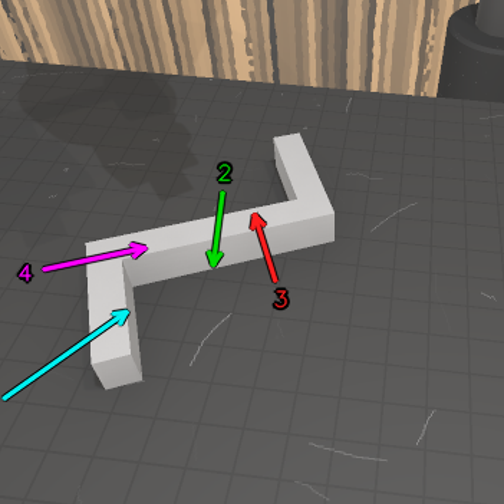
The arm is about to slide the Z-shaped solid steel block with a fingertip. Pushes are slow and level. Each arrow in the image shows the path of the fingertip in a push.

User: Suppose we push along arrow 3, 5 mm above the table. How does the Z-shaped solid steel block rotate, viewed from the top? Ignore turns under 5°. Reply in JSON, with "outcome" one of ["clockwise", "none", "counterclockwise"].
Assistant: {"outcome": "counterclockwise"}
